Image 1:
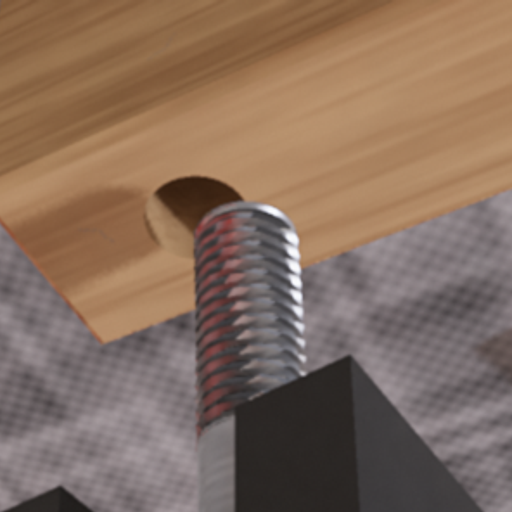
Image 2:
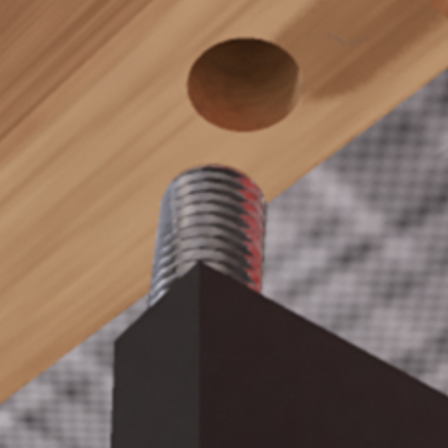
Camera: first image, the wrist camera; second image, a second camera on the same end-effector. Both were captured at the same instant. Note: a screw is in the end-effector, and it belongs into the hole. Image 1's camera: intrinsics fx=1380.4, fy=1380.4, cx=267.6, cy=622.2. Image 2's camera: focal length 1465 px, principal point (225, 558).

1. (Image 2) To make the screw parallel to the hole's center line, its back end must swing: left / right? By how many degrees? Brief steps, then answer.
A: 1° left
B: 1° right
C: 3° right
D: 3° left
Tip at (214, 205)
10 mm back along its center line: (205, 294)
If it were straight, that would be at (214, 306)
The difference has a component of 8.7 px left
At about 14.38 px/mm, that's 8.7 / 14.38 = 0.6 mm
Its back end leans asin(0.6 / 10) = 3° that way, so its tip points right
Final answer: C

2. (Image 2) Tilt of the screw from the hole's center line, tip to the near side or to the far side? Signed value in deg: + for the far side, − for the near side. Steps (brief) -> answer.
If it were straight, the screw would be seen about 43° from end-on
It's seen about 37° from end-on
Its back end leans 43 - 37 = 6° to the near side, so its tip points to the far side
Final answer: +6

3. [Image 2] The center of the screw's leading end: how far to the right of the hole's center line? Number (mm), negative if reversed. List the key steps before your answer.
Tip at (214, 205), hole at (244, 86)
Gap along the axis ≈ 6.8 mm
Pushed straight in, it lands at (213, 143)
Its miss has a component of 31.7 px left
Scale that way ≈ 13.4 px/mm
Offset = 31.7 / 13.4 = 2.4 mm
Final answer: -2.4

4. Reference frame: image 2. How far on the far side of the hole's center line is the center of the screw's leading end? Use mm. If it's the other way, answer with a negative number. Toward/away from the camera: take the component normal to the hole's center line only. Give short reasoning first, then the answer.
Image 2: tip at (214, 205), hole at (244, 86)
Image 1: tip at (245, 235), hole at (197, 219)
Let g be the gap along the axis, d the offset away from image 2's camera, and s the offset to the right in image 2
s ≈ -2.4 mm
In image 2 it looks 8.3 mm out along the axis: 0.63 g + 0.78 d + 0.01 s = 8.3
In image 1 it looks 1.1 mm out along the axis: 0.65 g - 0.73 d - 0.2 s = 1.1
Solving: g = 6.8 mm, d = 5.2 mm
Final answer: +5.2

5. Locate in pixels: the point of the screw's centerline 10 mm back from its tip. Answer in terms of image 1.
(249, 344)

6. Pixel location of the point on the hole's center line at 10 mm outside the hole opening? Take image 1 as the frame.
(195, 308)

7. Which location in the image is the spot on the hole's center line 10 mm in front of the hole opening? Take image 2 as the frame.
(246, 181)

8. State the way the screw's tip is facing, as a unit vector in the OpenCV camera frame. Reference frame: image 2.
[0.05, -0.77, 0.64]

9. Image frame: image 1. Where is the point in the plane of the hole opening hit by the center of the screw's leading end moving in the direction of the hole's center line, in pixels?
(245, 175)
